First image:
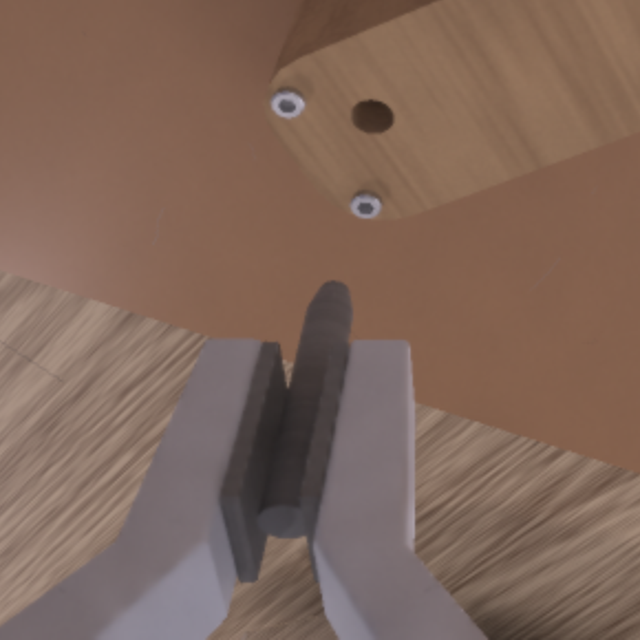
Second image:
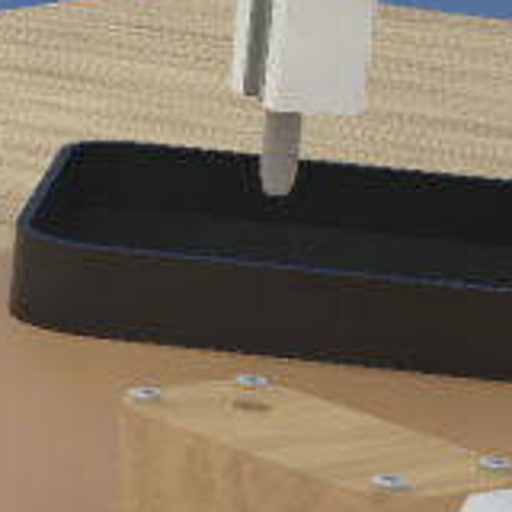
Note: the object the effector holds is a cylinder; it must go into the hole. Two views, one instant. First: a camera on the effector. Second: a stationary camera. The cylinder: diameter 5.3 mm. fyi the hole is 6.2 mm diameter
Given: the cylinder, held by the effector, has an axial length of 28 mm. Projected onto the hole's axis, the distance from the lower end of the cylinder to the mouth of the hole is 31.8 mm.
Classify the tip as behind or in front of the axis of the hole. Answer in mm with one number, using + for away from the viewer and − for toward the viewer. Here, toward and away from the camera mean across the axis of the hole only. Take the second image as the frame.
0

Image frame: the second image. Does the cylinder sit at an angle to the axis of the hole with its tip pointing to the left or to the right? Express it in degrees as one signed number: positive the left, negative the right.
0

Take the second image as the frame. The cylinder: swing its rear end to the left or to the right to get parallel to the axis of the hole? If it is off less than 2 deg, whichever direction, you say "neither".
neither

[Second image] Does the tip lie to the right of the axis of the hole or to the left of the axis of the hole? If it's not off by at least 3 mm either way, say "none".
none
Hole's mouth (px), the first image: (372, 117)
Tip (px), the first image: (334, 291)
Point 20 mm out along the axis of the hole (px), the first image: (350, 217)
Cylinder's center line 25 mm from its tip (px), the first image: (292, 492)
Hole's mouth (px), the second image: (254, 406)
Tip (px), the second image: (276, 193)
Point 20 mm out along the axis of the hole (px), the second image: (268, 273)
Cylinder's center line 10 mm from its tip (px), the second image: (283, 124)
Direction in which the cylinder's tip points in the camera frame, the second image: [-0.08, 0.98, 0.21]
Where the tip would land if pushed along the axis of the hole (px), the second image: (253, 406)
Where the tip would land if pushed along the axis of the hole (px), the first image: (372, 117)

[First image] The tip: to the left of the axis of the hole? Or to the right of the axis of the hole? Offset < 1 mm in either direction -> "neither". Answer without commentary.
neither
